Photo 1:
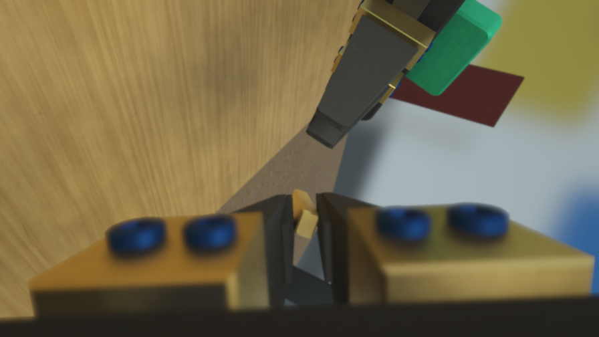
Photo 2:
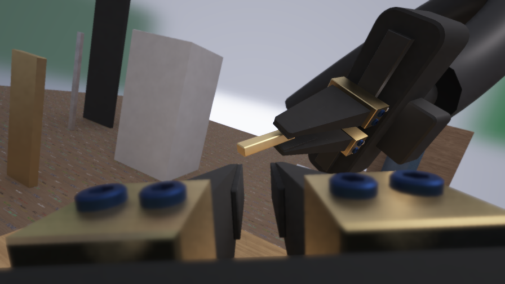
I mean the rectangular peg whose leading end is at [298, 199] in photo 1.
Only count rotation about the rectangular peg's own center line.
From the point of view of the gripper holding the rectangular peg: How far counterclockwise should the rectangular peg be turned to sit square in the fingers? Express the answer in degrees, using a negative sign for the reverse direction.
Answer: 23

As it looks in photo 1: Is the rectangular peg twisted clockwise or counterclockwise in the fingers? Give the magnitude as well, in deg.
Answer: Clockwise, 23 deg
